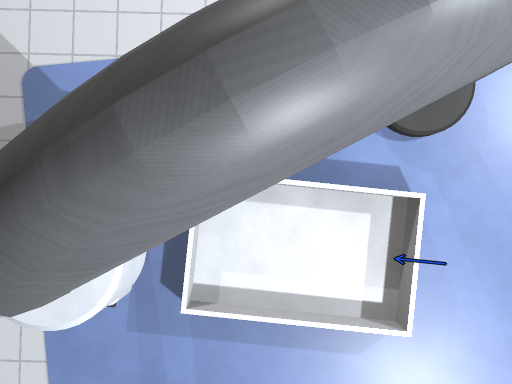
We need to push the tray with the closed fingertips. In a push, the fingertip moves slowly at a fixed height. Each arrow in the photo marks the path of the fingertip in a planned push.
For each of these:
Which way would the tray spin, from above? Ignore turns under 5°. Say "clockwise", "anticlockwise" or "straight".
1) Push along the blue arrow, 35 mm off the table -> straight
